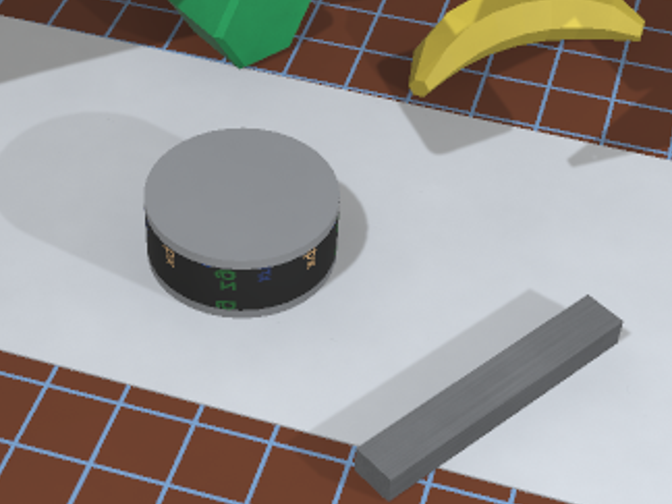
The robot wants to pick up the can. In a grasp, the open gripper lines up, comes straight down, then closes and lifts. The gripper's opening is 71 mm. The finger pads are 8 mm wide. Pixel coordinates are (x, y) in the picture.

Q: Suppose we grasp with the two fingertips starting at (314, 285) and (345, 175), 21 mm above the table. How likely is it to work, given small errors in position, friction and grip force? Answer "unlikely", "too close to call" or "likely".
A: unlikely
